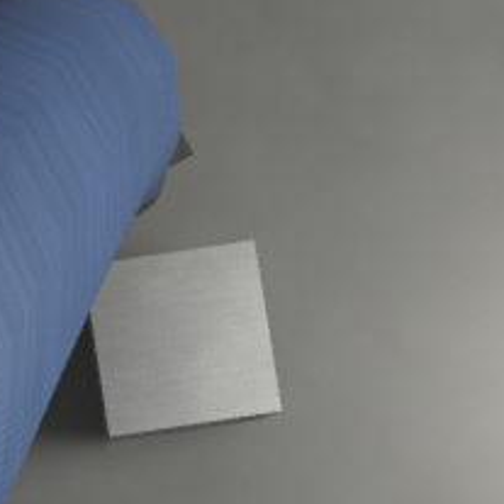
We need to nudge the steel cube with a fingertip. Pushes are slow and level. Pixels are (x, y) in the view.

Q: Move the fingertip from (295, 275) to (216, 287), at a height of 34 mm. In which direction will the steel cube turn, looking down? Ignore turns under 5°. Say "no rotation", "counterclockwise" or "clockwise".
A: counterclockwise
